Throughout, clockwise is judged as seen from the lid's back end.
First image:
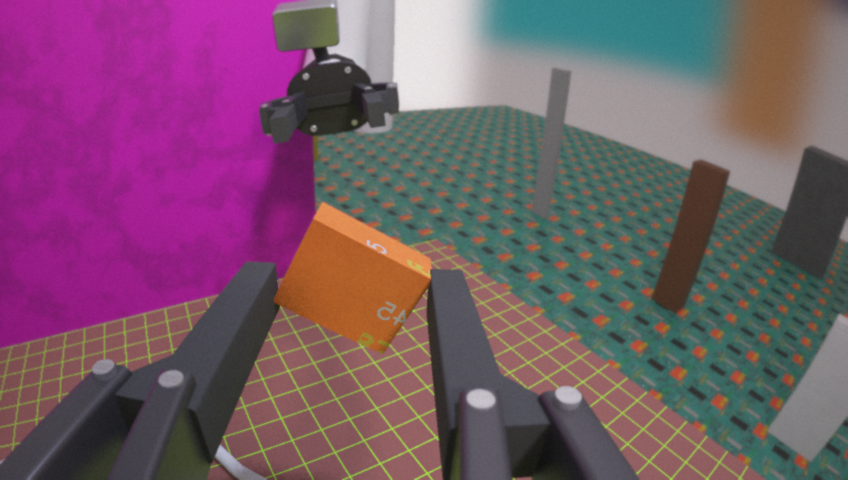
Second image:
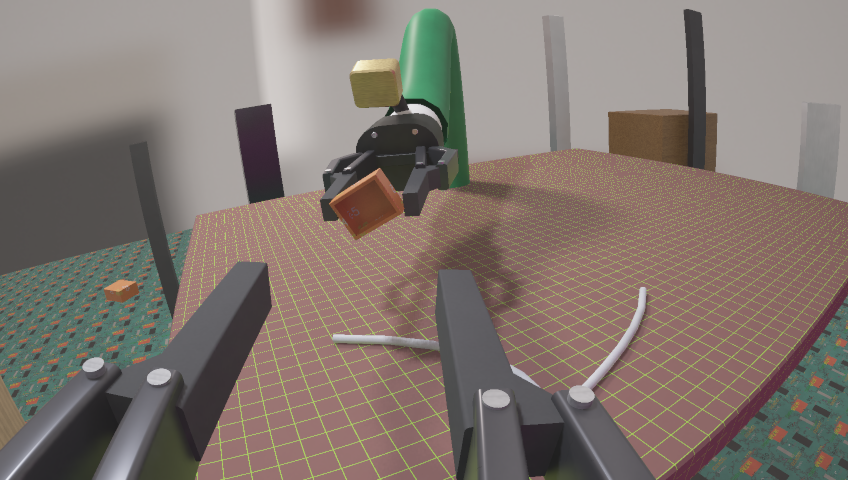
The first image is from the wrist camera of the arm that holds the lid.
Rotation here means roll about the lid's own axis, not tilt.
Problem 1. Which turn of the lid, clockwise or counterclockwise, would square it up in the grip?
Counterclockwise

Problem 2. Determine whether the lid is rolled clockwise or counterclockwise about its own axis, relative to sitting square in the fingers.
Clockwise

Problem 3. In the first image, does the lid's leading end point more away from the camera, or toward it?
Away

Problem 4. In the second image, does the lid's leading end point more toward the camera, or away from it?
Toward
